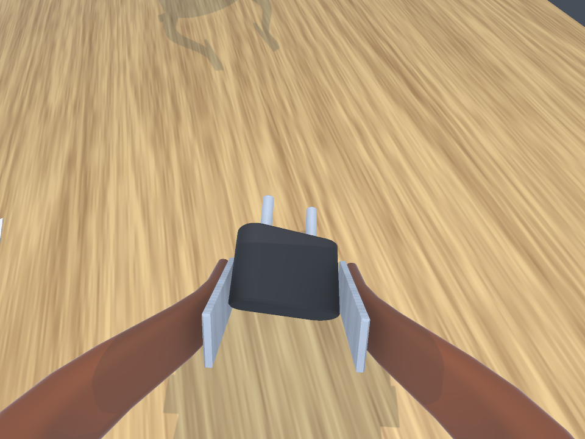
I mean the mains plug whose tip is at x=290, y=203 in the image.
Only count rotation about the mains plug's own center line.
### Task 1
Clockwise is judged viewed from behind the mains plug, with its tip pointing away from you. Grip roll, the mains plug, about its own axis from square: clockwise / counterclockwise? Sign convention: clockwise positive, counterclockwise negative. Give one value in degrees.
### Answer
22

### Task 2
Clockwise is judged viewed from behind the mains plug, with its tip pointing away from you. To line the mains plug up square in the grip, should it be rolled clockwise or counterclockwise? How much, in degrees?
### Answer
counterclockwise, 22°

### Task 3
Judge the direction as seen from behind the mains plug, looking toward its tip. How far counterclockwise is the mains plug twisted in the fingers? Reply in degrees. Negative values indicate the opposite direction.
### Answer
-22

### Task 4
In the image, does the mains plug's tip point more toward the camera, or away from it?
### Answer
away

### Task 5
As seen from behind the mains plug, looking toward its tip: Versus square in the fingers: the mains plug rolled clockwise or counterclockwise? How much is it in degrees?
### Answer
clockwise, 22°
